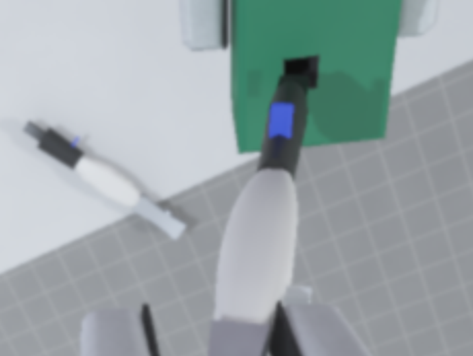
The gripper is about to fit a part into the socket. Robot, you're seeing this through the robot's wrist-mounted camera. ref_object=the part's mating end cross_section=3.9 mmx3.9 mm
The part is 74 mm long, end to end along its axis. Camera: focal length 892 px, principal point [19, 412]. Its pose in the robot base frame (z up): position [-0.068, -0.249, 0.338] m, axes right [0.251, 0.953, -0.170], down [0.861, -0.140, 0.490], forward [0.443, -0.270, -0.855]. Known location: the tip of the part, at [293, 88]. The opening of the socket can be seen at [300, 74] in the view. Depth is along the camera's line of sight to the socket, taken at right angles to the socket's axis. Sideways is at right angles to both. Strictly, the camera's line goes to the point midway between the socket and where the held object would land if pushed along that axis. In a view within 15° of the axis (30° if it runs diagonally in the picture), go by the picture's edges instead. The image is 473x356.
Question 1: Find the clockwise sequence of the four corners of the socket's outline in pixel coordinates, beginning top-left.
[284, 60], [318, 55], [316, 87], [283, 91]
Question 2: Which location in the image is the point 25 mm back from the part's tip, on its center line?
[272, 190]
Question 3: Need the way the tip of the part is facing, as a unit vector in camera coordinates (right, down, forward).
[0.30, -0.71, 0.64]
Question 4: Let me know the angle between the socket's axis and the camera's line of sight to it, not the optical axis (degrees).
26.4 degrees
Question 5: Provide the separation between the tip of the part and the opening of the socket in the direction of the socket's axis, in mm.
2.9 mm
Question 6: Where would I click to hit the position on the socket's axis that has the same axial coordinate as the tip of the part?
[303, 83]
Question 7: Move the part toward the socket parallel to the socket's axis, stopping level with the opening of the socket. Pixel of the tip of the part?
[290, 79]
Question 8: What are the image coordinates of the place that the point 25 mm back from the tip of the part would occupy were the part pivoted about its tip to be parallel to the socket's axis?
[319, 188]
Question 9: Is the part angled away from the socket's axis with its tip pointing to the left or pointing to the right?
right
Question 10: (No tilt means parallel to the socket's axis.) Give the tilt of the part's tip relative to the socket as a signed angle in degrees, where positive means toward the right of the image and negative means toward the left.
+11.6°
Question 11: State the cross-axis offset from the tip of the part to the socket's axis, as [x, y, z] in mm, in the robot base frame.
[-0.4, 1.3, 0.1]
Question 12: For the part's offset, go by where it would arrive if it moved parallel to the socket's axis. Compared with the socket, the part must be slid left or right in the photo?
Right
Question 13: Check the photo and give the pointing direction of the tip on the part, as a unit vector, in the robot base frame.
[-0.25, 0.21, -0.95]
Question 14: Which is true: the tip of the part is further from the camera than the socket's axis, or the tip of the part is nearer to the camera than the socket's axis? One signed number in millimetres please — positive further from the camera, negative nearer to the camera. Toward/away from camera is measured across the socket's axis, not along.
0.2
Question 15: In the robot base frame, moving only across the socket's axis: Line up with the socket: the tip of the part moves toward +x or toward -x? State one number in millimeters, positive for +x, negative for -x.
-0.4
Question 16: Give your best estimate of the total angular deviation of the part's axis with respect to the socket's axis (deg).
12.1 degrees
